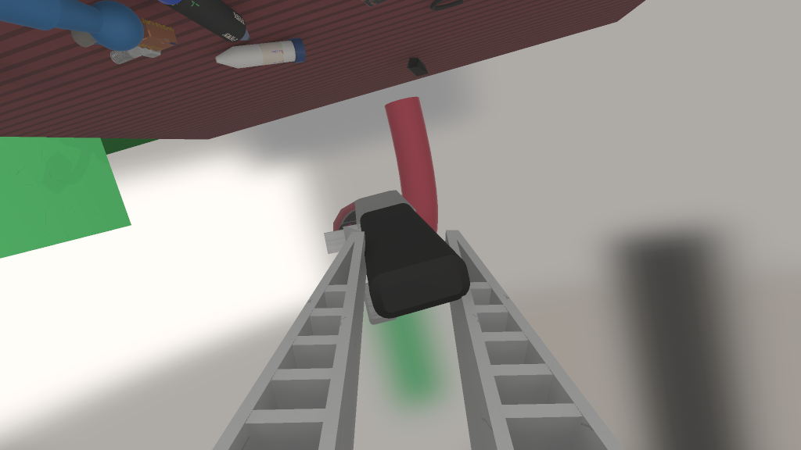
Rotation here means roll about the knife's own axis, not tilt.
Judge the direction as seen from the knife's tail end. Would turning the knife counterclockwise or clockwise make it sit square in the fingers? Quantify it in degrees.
Clockwise, 13°

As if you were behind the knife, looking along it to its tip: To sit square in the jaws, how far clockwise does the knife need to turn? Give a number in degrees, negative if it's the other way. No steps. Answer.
13

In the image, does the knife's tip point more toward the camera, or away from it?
Away

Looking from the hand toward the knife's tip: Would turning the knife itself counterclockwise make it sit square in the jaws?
No

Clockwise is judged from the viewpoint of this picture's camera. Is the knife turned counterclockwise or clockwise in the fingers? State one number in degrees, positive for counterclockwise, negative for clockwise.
13
